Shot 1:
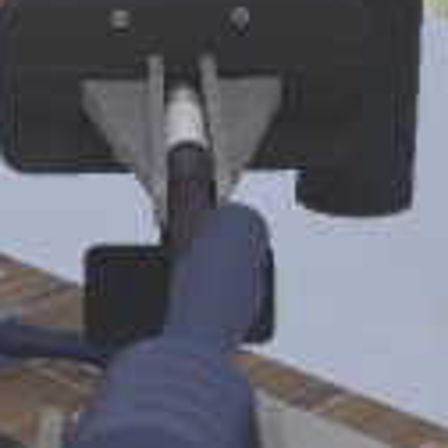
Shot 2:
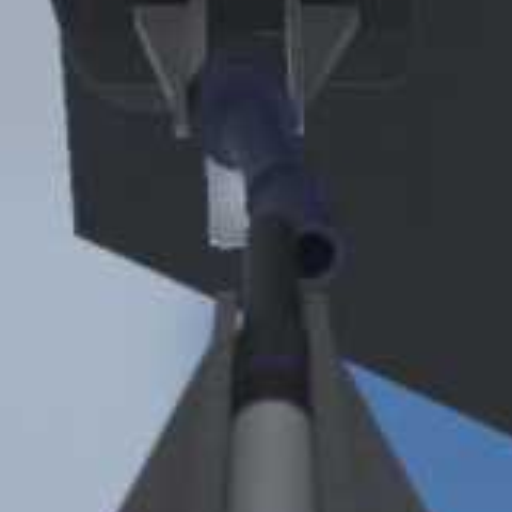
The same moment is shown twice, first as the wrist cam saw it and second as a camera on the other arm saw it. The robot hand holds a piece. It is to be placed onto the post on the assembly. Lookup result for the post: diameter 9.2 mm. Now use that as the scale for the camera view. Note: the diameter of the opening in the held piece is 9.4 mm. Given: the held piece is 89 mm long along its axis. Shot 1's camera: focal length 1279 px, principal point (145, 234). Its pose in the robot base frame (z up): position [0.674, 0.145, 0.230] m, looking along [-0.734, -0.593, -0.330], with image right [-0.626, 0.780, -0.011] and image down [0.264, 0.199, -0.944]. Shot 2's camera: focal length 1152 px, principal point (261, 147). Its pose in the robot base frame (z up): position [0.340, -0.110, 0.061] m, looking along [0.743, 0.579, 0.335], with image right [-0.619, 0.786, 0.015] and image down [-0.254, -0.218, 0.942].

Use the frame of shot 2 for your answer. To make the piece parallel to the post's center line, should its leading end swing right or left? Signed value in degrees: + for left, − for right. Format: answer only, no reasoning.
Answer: 11
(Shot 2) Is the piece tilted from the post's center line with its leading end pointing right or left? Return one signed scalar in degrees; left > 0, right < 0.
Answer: -11
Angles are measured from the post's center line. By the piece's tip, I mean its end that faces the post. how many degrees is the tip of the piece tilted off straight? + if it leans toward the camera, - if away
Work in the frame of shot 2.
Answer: -2°
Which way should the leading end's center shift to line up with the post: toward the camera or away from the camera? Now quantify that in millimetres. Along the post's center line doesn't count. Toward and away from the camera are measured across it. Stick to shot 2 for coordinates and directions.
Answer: Toward, 5.8 mm
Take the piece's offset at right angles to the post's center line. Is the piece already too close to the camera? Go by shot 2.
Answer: No
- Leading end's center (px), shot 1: (235, 234)
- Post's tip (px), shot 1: (196, 256)
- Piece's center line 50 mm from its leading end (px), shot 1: (194, 358)
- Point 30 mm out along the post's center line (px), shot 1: (202, 321)
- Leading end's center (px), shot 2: (310, 255)
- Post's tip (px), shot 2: (270, 236)
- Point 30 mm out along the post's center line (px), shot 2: (270, 172)
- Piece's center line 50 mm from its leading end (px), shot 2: (261, 152)
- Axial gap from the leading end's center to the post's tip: 3.5 mm
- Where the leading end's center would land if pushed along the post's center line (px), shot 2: (311, 264)
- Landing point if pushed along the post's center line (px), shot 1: (233, 228)
